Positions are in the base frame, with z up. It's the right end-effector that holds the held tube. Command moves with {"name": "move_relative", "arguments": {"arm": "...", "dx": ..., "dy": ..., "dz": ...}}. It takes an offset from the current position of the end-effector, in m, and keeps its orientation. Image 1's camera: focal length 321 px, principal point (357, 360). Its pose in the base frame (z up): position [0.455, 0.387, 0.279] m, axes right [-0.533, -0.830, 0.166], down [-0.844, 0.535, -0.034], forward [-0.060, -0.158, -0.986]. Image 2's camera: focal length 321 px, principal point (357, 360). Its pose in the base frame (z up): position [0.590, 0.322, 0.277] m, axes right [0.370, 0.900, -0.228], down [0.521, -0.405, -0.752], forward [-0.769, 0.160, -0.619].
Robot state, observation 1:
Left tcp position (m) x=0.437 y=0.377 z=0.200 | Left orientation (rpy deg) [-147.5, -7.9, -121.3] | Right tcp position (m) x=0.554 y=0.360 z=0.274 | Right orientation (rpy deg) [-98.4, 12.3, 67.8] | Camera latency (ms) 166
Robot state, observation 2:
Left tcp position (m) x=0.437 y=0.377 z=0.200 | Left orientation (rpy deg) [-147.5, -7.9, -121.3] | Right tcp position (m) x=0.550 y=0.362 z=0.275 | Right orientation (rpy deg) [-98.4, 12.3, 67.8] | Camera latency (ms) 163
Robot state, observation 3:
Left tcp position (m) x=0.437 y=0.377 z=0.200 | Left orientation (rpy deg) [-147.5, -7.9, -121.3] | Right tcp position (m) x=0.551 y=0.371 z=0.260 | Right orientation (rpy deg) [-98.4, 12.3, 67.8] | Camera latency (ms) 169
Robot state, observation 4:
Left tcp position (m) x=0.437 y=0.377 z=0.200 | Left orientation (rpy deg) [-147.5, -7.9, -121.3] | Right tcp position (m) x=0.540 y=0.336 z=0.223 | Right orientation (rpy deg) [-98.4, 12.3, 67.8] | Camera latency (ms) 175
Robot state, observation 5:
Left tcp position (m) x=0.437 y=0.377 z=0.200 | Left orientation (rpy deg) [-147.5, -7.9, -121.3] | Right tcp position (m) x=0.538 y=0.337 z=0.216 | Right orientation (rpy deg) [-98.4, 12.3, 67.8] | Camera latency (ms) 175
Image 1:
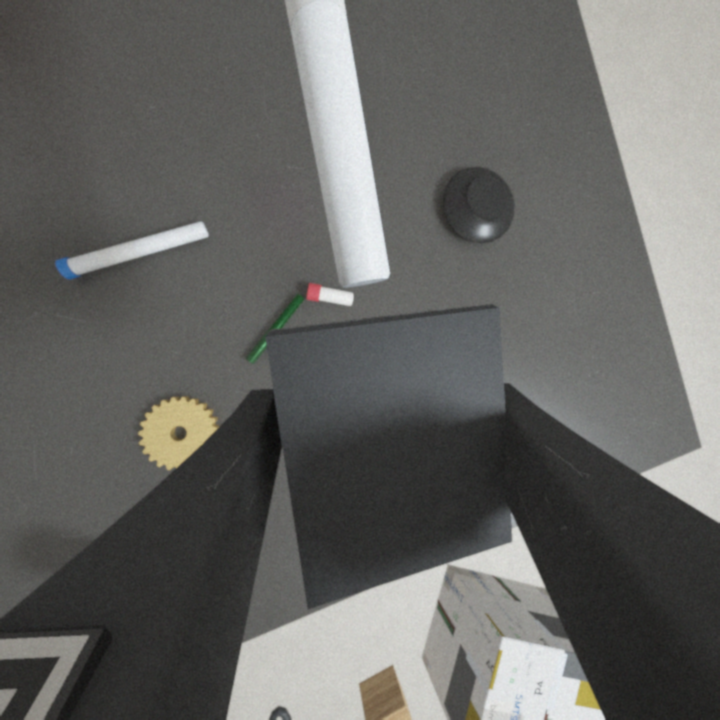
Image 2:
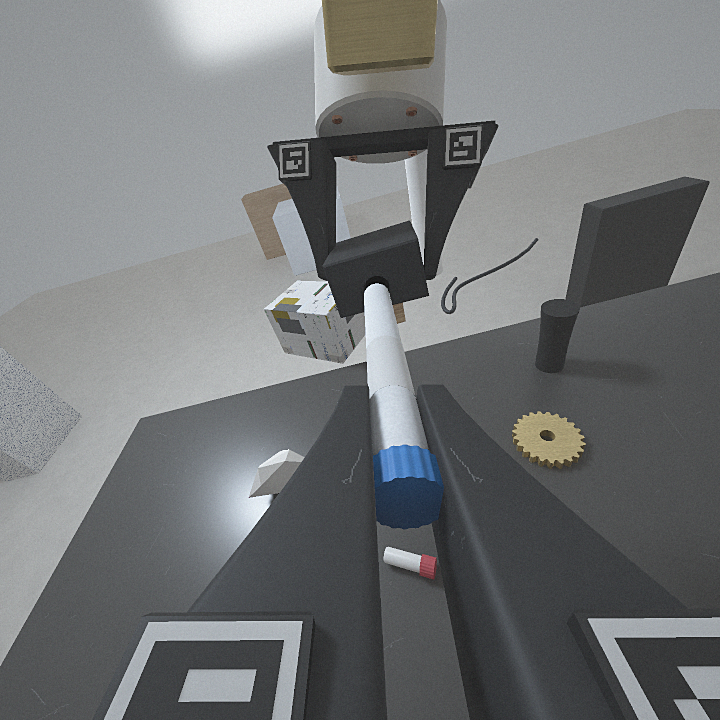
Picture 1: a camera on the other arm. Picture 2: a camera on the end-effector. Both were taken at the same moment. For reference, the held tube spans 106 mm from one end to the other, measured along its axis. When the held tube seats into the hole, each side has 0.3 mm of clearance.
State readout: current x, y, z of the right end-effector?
x=0.538 y=0.337 z=0.216
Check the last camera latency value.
175 ms
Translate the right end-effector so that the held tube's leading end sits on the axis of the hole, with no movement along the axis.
{"name": "move_relative", "arguments": {"arm": "right", "dx": 0.000, "dy": 0.000, "dz": 0.000}}
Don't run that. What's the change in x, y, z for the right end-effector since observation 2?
x=-0.012 y=-0.025 z=-0.059
